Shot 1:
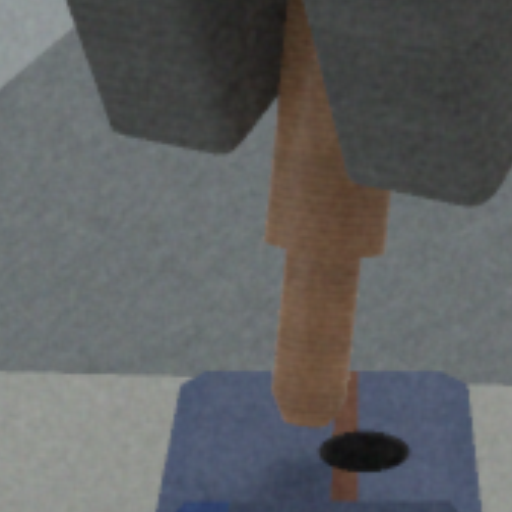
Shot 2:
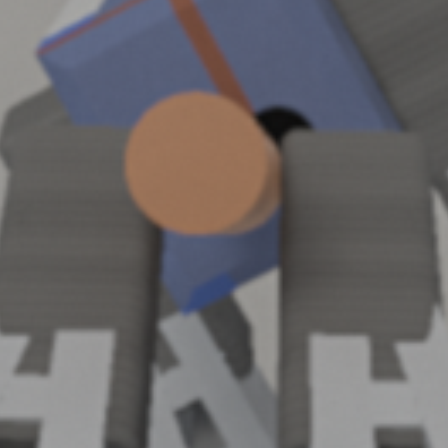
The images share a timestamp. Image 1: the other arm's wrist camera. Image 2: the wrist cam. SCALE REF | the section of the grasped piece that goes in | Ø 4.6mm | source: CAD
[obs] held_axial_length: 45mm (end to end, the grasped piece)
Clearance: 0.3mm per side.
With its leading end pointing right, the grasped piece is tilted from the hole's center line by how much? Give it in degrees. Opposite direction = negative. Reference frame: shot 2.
1
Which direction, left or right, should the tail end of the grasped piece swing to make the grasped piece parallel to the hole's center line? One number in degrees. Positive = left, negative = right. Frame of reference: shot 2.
-1
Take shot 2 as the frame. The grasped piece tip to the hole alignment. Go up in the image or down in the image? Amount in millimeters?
Up, 2.3 mm
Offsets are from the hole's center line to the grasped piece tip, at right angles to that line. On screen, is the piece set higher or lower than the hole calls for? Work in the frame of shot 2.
lower
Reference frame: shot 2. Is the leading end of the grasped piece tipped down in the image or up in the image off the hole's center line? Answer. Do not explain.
Down
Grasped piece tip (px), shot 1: x=305, y=421
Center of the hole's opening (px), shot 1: x=364, y=451
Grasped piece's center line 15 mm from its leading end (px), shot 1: x=331, y=179
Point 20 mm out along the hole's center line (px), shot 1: x=364, y=144
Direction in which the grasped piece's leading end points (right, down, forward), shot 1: [-0.11, 0.97, 0.21]
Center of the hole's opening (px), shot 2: x=278, y=144
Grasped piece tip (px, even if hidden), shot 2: x=238, y=181
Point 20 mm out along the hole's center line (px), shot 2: x=274, y=213
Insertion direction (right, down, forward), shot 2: [0.02, -0.14, 0.99]
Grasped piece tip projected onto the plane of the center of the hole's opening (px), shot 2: x=239, y=174
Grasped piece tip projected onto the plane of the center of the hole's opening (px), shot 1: x=306, y=455
